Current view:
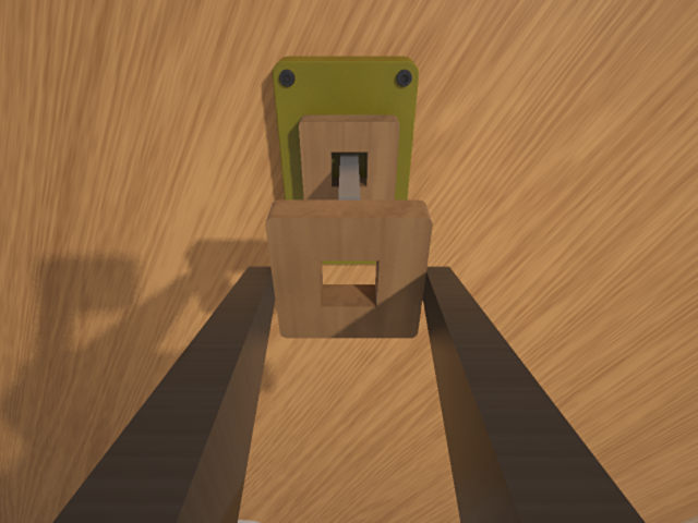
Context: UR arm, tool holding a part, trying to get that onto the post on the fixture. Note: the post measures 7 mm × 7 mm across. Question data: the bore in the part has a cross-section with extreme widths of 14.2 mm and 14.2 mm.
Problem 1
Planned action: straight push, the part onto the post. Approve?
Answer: Yes. It's lined up and straight, so slide it straight on.
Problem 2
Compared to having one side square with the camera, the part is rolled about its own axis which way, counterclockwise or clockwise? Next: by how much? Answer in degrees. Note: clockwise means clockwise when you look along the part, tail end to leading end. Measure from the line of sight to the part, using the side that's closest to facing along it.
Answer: 0°
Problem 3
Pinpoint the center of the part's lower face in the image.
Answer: (349, 263)
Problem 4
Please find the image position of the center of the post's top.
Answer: (349, 207)
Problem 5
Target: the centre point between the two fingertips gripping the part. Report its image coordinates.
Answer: (348, 276)
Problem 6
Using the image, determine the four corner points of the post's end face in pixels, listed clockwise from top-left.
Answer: (338, 197), (360, 197), (359, 216), (338, 216)
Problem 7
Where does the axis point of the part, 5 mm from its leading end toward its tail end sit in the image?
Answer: (349, 274)
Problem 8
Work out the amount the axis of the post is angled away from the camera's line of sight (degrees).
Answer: 27°
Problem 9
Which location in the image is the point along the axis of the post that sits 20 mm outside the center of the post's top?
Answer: (349, 239)
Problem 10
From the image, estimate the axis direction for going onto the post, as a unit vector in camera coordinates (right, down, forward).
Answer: [0.00, -0.58, 0.82]
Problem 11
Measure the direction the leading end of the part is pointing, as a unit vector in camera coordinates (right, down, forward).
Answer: [0.00, -0.58, 0.82]
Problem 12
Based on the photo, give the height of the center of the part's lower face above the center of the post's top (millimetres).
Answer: 32 mm
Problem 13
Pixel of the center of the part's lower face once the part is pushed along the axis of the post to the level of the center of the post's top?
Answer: (349, 207)
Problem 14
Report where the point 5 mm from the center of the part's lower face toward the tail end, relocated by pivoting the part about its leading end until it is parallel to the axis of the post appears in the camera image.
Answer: (349, 274)
